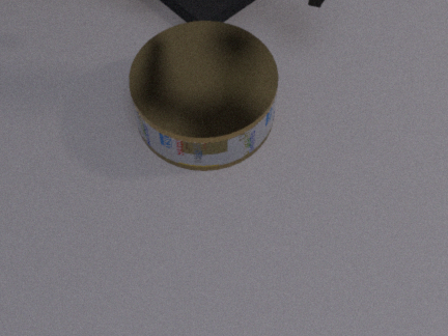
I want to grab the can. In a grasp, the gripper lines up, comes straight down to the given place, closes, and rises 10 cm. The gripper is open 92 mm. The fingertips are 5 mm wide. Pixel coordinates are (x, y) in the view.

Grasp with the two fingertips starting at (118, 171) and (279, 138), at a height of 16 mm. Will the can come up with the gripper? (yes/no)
no
